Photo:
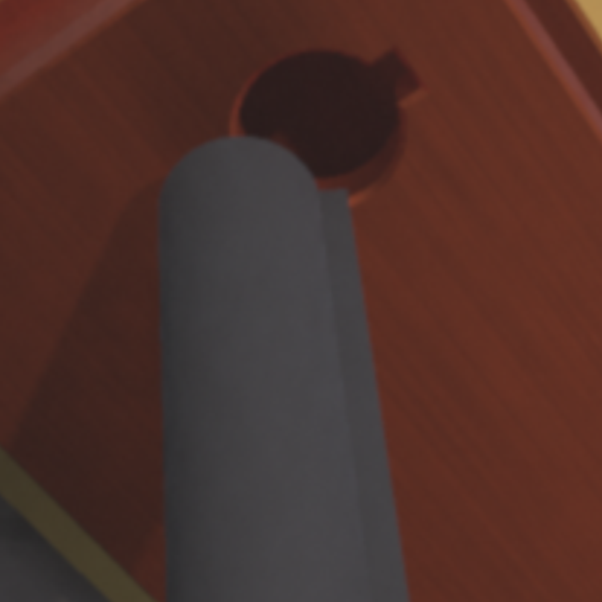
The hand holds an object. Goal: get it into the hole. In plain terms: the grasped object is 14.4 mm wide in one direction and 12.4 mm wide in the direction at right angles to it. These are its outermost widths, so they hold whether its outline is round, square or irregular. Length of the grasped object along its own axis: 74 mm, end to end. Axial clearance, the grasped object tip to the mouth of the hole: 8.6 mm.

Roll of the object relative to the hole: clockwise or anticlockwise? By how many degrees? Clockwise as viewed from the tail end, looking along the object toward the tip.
36° clockwise
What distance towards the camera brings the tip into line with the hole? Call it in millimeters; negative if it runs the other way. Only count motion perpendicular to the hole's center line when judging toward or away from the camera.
2
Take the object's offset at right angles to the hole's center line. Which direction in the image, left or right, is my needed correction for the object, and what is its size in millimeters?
Right, 6 mm
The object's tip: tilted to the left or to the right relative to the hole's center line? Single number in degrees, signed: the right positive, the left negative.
-3
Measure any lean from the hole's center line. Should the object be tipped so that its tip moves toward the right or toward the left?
Its tip should move toward the right.
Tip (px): [239, 212]
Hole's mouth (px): [318, 132]
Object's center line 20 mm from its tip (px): [250, 356]
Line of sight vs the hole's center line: 27°
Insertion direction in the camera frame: [-0.01, -0.70, 0.72]
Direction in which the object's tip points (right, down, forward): [-0.07, -0.69, 0.72]
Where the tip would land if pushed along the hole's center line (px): [241, 156]
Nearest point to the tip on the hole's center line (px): [319, 186]
